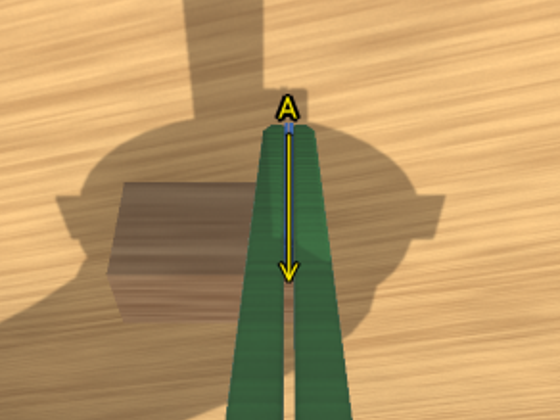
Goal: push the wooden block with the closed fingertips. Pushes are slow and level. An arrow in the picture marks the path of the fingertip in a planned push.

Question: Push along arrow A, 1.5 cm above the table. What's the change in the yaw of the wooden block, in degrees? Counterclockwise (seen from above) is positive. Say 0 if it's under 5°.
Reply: -47

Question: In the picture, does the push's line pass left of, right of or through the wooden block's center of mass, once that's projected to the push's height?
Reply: Right of it

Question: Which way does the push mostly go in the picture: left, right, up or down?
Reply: down
